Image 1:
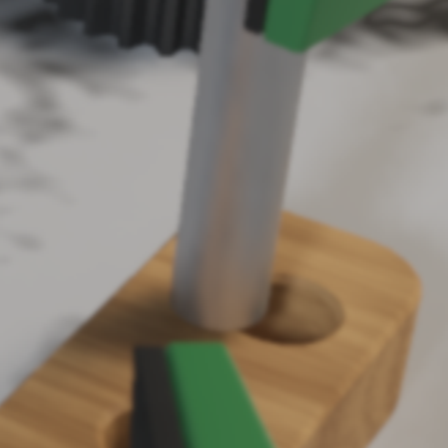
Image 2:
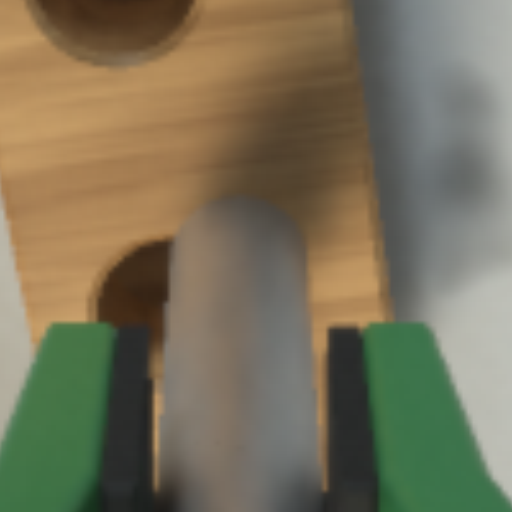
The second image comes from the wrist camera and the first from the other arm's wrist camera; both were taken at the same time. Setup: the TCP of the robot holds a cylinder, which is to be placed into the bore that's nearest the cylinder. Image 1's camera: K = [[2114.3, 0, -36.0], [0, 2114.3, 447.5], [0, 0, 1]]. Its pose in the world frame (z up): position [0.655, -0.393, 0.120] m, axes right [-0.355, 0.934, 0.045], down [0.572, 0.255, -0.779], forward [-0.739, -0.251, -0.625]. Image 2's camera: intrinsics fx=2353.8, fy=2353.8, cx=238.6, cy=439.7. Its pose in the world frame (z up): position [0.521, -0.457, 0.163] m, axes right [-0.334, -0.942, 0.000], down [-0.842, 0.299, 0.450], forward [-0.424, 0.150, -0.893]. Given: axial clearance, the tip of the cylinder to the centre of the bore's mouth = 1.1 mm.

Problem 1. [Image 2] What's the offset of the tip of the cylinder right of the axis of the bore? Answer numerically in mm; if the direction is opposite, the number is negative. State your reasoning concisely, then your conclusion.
Tip at (239, 259), bore at (175, 315)
Gap along the axis ≈ 1.1 mm
Pushed straight in, it lands at (239, 254)
Its miss has a component of 62.1 px right
Scale that way ≈ 11.74 px/mm
Offset = 62.1 / 11.74 = 5.3 mm
=> 5.3
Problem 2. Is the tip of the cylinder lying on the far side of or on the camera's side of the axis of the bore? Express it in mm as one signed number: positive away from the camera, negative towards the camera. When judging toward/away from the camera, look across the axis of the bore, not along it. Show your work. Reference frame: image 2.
Image 2: tip at (239, 259), bore at (175, 315)
Image 1: tip at (217, 301), bore at (281, 308)
Let g be the gap along the axis, d the offset away from image 2's camera, and s the offset to the right in image 2
s ≈ 5.3 mm
In image 2 it looks -5.0 mm out along the axis: 0.4 g + 0.91 d - 0.03 s = -5.0
In image 1 it looks -0.4 mm out along the axis: 0.83 g + 0.48 d + 0.28 s = -0.4
Solving: g = 1.1 mm, d = -5.8 mm
=> -5.8
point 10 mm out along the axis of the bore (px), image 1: (293, 237)
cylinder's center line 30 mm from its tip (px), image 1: (250, 75)
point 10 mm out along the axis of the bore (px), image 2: (172, 364)
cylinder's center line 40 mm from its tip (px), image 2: (239, 480)
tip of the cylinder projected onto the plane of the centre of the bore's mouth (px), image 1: (216, 309)
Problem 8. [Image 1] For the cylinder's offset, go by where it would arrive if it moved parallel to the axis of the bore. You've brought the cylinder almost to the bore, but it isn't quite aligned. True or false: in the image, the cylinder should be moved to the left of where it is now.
False
